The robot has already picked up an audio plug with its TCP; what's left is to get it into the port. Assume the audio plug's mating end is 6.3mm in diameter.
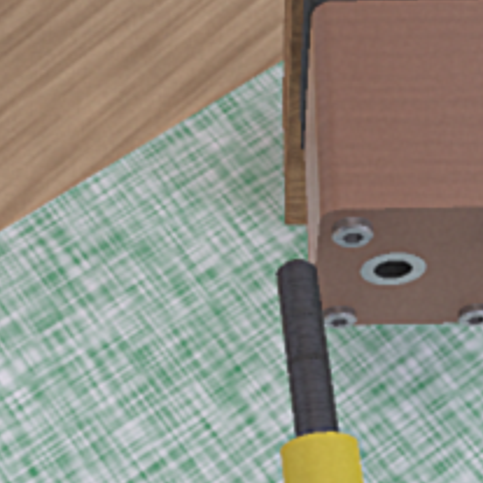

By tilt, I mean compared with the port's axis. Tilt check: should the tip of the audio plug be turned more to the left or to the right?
right
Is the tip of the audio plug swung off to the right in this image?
No.
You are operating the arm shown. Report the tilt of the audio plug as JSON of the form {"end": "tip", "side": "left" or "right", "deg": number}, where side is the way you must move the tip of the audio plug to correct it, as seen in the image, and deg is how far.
{"end": "tip", "side": "right", "deg": 5.1}
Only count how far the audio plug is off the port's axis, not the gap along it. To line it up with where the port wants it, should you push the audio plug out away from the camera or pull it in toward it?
Push out
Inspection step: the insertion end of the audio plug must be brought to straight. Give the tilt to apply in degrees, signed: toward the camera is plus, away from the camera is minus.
3.1°
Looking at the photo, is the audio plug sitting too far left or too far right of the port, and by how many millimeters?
Too far left, 15.9 mm
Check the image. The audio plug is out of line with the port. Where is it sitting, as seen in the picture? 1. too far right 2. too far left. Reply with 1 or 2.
2
